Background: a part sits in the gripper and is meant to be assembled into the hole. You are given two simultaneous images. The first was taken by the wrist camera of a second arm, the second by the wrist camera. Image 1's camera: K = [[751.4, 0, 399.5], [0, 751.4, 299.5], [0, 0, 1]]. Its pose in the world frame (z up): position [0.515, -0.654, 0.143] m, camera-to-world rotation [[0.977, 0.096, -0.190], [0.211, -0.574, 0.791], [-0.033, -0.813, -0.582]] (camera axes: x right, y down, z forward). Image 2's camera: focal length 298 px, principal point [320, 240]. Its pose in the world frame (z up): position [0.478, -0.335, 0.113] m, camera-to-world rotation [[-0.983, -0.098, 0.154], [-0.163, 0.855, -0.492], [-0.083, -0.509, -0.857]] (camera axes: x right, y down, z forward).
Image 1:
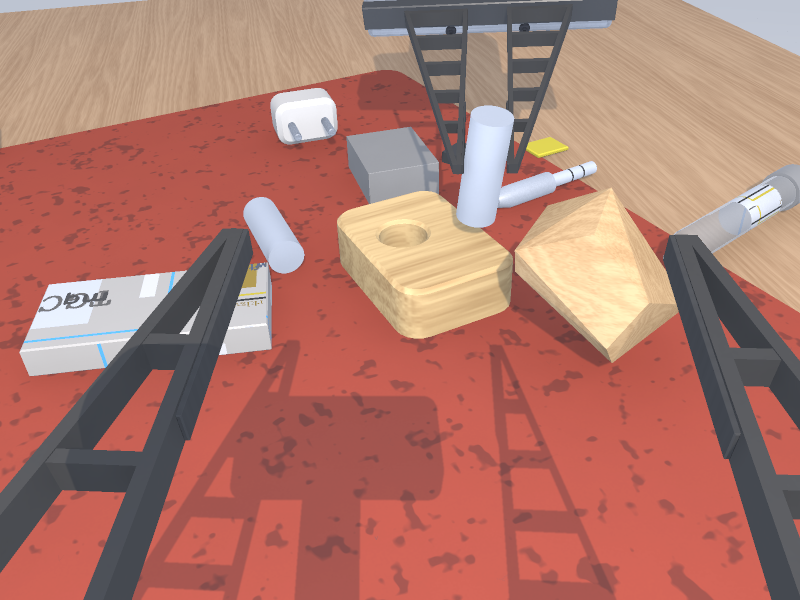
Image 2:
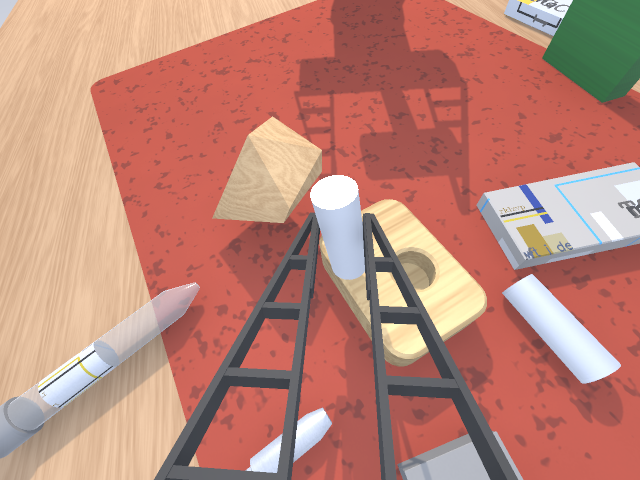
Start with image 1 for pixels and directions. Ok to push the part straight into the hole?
Not yet. Swing the part's top 6° left and 7° away from the camera, pivoting on its leading end. Move the part 29.1 mm left. Then slide it straight in.
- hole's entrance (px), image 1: [403, 232]
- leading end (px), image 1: [475, 215]
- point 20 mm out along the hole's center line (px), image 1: [401, 188]
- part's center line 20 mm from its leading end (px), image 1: [482, 172]
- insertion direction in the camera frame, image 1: [0.03, 0.81, 0.58]
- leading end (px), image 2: [349, 264]
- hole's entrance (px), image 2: [413, 268]
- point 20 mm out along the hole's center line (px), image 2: [423, 247]
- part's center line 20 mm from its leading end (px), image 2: [343, 236]
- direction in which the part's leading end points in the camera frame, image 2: [0.19, 0.60, 0.78]
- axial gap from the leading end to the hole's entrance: 7.7 mm
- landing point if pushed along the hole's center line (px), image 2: [349, 271]
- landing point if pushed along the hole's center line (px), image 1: [475, 232]
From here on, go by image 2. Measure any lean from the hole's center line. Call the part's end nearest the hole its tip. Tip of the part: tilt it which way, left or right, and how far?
8° to the left
